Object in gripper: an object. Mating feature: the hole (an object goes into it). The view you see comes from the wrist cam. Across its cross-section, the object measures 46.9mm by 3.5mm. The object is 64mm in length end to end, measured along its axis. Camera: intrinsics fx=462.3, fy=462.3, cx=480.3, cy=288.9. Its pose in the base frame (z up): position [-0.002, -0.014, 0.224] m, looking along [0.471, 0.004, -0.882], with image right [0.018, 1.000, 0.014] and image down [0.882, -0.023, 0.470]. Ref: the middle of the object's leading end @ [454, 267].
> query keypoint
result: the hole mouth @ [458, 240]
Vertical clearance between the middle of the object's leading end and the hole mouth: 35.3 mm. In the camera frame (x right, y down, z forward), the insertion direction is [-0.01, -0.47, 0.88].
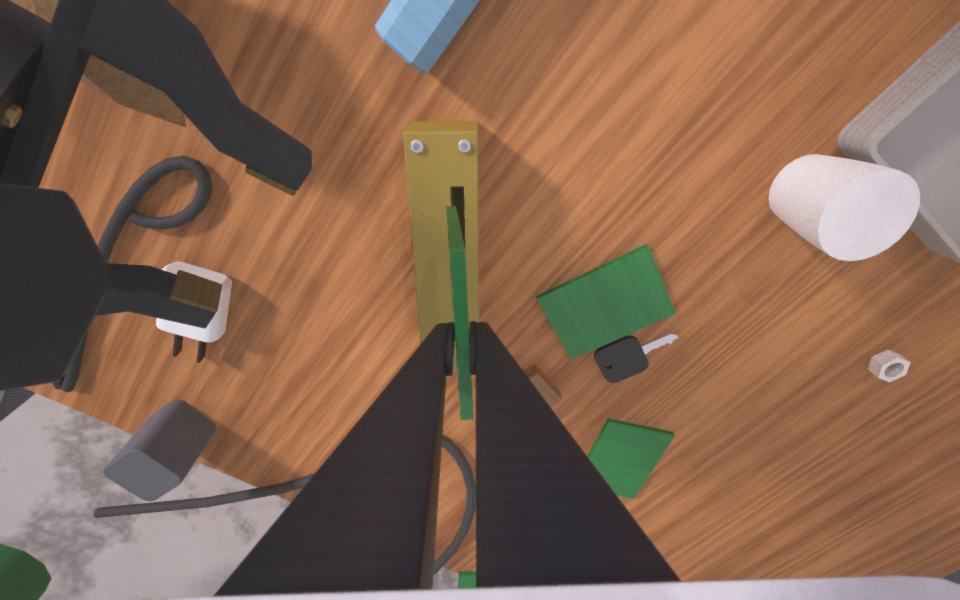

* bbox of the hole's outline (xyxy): [450, 186, 466, 288]
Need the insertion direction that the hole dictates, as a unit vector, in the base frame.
[0.00, 0.00, -1.00]
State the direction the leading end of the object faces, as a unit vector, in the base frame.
[0.15, -0.07, -0.99]
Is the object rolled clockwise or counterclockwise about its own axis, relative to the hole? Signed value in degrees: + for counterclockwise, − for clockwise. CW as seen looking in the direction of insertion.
1
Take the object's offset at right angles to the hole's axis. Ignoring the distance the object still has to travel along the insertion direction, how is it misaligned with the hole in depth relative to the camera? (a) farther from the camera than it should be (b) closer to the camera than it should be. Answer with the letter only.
b
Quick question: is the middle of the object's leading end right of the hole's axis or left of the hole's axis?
left
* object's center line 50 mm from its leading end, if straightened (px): [448, 342]
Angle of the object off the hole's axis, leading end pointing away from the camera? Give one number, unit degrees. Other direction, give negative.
9
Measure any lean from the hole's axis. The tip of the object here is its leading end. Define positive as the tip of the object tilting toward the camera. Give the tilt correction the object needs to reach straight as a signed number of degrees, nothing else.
9
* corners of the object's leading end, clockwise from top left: [446, 206], [455, 206], [462, 323], [453, 324]
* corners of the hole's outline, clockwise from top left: [450, 186], [463, 186], [466, 288], [454, 288]
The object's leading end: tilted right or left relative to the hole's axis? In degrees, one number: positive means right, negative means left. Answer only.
-3
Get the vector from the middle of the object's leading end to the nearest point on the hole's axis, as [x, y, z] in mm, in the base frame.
[3.0, 0.5, 0.0]
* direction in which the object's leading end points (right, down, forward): [-0.09, -0.33, 0.94]
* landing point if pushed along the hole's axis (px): [457, 234]
